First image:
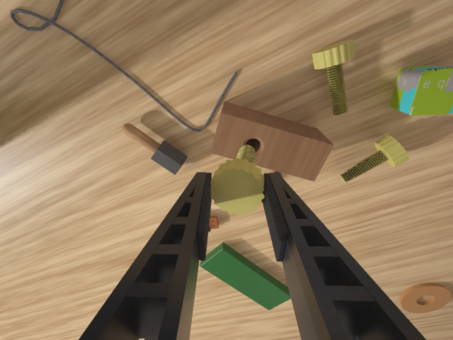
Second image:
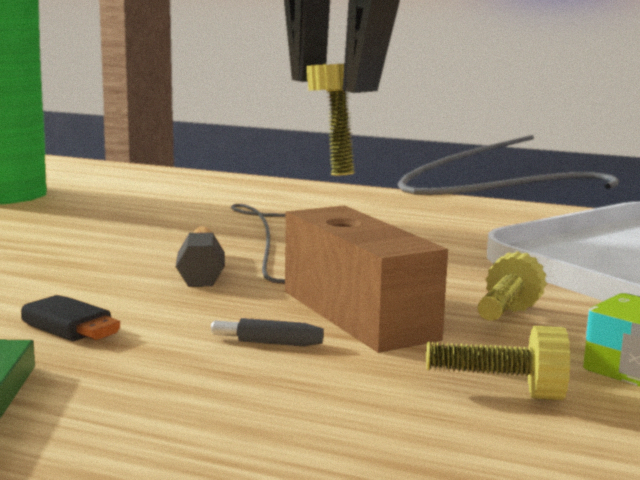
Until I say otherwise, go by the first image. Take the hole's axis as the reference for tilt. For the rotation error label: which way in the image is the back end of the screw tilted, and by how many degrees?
Left, 7°
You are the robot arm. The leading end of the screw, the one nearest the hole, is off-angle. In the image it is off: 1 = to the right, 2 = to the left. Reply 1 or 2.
1
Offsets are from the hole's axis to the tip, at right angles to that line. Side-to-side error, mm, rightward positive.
-4.3 mm
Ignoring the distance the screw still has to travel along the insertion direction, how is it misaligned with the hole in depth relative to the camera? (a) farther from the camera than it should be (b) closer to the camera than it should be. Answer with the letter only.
b
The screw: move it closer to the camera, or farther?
Farther
